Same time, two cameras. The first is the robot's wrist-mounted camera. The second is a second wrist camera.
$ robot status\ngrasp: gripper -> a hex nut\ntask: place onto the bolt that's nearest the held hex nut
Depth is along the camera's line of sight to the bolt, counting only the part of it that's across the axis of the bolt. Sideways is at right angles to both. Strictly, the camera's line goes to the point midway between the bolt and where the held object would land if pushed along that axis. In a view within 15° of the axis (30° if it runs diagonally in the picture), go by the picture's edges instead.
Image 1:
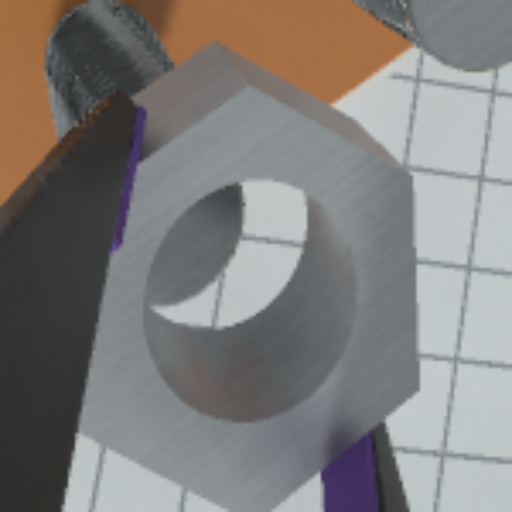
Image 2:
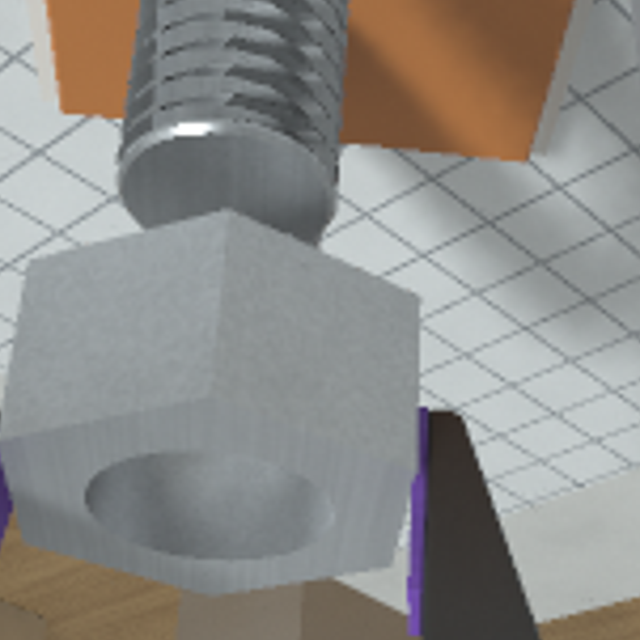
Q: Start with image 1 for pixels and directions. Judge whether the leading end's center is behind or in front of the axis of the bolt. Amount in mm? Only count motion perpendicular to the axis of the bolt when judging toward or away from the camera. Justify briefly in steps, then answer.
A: Image 1: leading end at (215, 223), bolt at (163, 218)
Image 2: leading end at (227, 337), bolt at (226, 201)
Let g be the gap along the axis, d the offset away from image 1's camera, and s the offset to the right in image 1
s ≈ 5.7 mm
In image 1 it looks 3.4 mm out along the axis: 0.39 g + 0.92 d - 0.04 s = 3.4
In image 2 it looks 14.0 mm out along the axis: 0.79 g - 0.02 d + 0.61 s = 14.0
Solving: g = 13.3 mm, d = -1.7 mm
Answer: in front, 1.7 mm
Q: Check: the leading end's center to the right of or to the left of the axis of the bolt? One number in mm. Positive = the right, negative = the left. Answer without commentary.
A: 5.7
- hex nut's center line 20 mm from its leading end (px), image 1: (251, 297)
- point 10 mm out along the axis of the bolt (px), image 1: (176, 249)
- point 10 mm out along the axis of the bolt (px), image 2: (218, 278)
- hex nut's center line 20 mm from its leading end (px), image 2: (211, 506)
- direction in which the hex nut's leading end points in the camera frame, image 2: [0.00, -0.88, 0.47]
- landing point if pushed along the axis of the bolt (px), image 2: (237, 235)
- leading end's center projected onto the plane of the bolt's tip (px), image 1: (195, 184)
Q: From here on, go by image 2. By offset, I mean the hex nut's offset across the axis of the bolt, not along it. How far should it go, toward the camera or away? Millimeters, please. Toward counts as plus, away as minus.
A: +5.8 mm
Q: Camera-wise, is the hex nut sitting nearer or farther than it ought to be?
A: farther
